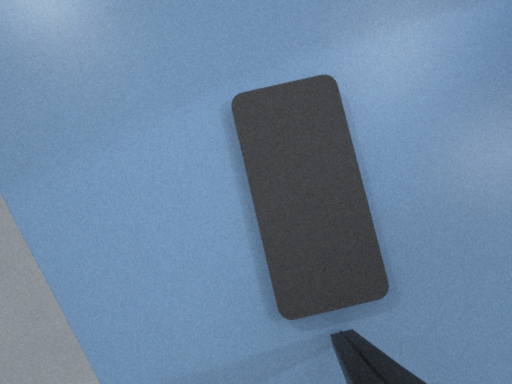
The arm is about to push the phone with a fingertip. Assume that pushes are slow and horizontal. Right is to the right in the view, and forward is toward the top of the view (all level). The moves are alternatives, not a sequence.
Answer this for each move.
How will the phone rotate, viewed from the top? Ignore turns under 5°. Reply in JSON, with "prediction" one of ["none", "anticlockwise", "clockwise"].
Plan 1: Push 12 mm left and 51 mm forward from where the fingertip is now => {"prediction": "none"}
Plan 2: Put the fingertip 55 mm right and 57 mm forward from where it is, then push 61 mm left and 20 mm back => {"prediction": "clockwise"}
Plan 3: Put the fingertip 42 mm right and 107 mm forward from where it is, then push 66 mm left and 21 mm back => {"prediction": "none"}
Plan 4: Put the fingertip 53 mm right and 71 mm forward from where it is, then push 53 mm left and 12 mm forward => {"prediction": "none"}
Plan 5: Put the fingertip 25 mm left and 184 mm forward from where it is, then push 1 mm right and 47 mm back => {"prediction": "none"}
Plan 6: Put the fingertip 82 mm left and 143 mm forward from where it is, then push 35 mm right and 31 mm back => {"prediction": "clockwise"}
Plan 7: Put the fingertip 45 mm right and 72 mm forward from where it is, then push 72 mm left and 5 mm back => {"prediction": "clockwise"}
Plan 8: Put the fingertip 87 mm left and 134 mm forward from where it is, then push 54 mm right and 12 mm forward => {"prediction": "clockwise"}
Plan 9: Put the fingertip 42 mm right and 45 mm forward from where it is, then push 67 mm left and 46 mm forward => {"prediction": "clockwise"}
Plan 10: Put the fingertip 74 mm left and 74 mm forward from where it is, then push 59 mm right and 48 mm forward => {"prediction": "clockwise"}
